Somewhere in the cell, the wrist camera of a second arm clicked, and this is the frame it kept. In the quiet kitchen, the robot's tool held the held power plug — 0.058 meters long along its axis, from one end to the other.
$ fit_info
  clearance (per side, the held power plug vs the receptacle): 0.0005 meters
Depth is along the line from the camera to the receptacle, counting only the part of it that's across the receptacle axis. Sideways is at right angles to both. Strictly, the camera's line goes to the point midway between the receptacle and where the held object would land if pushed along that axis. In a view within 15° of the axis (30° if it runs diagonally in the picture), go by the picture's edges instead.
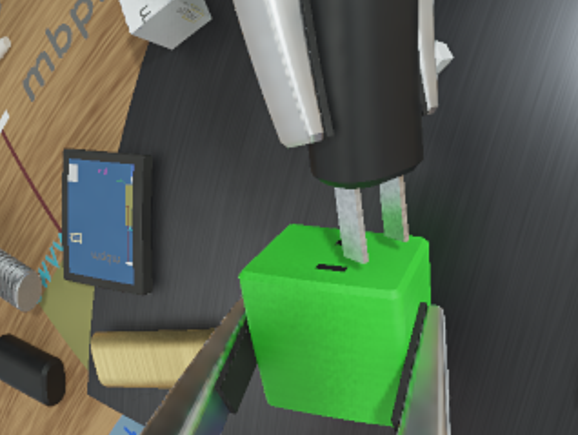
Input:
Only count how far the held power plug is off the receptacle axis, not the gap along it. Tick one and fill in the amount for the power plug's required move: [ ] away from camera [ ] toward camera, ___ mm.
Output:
Away from camera, 7.8 mm
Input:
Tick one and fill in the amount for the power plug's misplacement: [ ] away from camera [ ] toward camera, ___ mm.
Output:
Toward camera, 7.8 mm
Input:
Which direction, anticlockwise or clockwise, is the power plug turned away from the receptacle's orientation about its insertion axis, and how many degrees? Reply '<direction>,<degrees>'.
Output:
clockwise,28
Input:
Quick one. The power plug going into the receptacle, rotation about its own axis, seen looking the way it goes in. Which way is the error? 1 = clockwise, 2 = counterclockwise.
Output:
1
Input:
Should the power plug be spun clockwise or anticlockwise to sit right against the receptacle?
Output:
anticlockwise
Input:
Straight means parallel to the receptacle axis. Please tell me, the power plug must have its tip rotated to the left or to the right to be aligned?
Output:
To the left.
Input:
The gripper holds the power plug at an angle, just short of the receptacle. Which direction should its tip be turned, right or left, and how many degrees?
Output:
Left, 3 degrees
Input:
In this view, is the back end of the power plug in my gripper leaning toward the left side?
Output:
Yes
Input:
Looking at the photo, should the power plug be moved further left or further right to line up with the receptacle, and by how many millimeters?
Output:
Further left, 8.4 mm
